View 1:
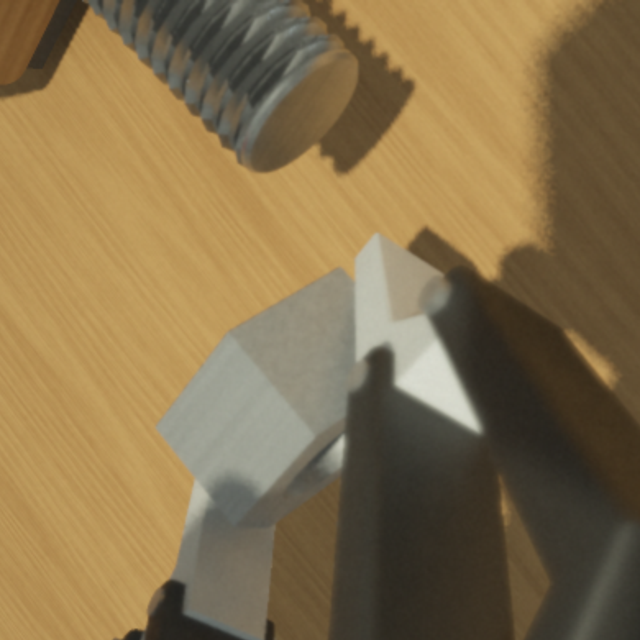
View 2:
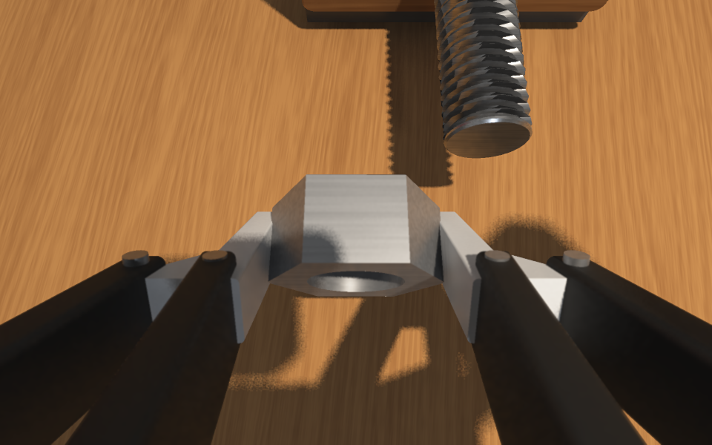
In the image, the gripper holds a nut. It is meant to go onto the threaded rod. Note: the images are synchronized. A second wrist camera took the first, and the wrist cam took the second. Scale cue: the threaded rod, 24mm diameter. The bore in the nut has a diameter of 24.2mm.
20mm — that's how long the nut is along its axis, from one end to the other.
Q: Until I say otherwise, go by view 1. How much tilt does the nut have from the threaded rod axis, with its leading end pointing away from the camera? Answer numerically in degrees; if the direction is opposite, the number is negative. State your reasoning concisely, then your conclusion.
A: If it were straight, the nut would be seen about 77° from end-on
It's seen about 73° from end-on
Its back end leans 77 - 73 = 4° nearer to the camera, so its leading end points further from the camera
Answer: 4
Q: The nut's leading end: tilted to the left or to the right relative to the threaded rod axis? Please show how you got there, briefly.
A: Leading end at (264, 359)
20 mm back along its center line: (339, 448)
If it were straight, that would be at (344, 446)
The difference has a component of 4.9 px to the left
At about 6.07 px/mm, that's 4.9 / 6.07 = 0.8 mm
Its back end leans asin(0.8 / 20) = 2° that way, so its leading end points to the right
Answer: Right
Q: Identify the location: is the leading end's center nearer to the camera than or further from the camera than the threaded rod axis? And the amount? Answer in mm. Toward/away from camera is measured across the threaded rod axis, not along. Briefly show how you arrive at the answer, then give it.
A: View 1: leading end at (264, 359), threaded rod at (305, 118)
View 2: leading end at (356, 206), threaded rod at (487, 141)
Let g be the gap along the axis, d the offset away from view 1's camera, and s the offset to the right in view 1
s ≈ -31.0 mm
In view 1 it looks 22.0 mm out along the axis: 0.93 g + 0.37 d + 0.04 s = 22.0
In view 2 it looks -34.4 mm across the axis (right is positive): -0.72 d + 0.69 s = -34.4
Solving: g = 17.8 mm, d = 18.1 mm
Answer: Further, 18.1 mm
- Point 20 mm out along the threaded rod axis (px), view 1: (396, 210)
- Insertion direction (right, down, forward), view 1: [-0.68, -0.72, 0.14]
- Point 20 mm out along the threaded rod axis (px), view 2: (493, 211)
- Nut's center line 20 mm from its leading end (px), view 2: (355, 281)
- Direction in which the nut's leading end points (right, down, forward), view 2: [0.00, -0.94, 0.35]
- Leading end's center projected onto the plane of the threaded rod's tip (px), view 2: (356, 144)
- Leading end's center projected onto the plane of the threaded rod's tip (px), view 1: (193, 283)
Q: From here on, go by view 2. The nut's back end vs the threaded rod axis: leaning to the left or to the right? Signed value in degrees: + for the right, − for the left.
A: 1
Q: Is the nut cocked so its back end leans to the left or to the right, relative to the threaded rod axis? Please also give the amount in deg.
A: Right, 1°
